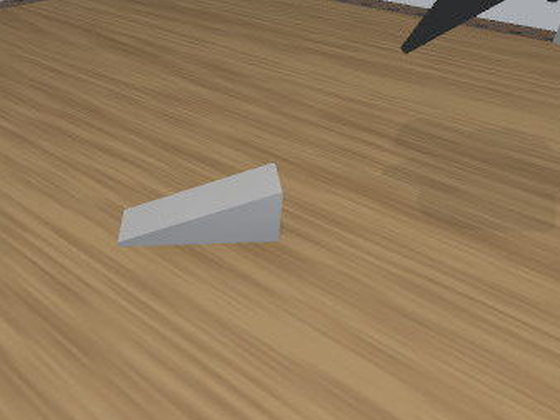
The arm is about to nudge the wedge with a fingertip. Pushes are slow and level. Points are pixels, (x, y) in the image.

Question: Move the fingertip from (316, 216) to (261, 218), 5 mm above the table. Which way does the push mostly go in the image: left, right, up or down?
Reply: left

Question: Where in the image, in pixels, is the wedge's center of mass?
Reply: (219, 211)

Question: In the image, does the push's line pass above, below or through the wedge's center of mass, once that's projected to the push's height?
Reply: Through it

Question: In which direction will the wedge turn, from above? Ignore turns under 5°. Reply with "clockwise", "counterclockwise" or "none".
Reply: none
